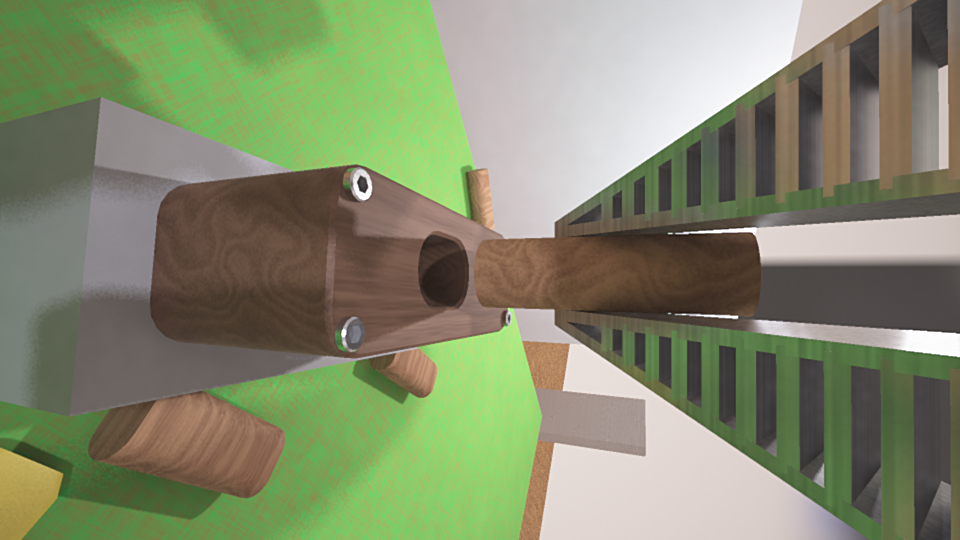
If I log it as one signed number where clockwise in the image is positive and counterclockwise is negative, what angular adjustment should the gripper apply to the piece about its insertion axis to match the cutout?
4°
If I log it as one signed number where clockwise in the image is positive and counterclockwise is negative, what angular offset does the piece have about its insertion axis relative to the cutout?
-4°
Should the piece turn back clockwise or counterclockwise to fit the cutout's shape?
clockwise
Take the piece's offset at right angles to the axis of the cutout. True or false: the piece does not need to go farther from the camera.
True
